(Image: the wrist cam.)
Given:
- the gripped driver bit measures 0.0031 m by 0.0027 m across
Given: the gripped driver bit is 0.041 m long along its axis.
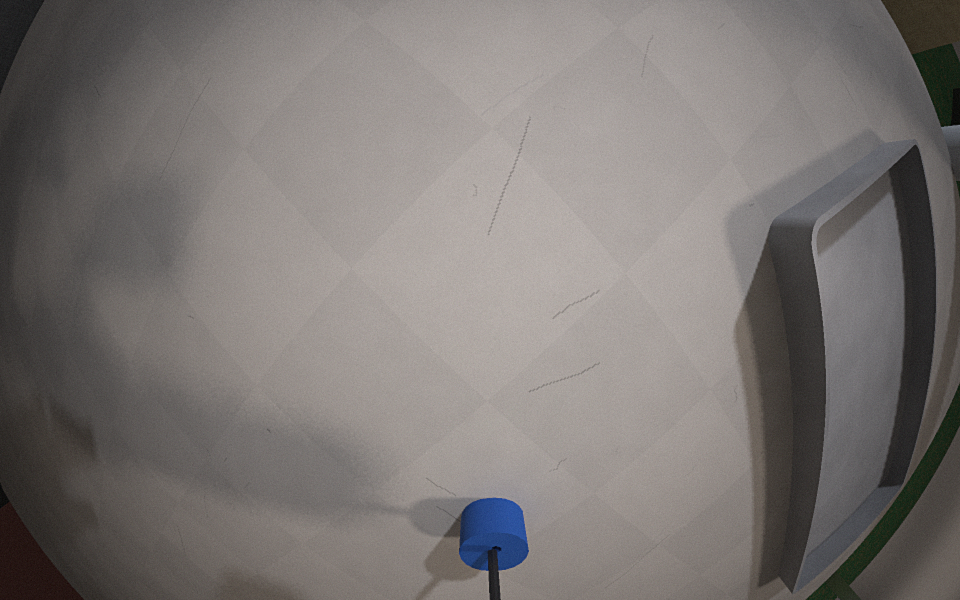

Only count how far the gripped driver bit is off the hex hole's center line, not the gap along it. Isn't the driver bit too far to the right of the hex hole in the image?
No
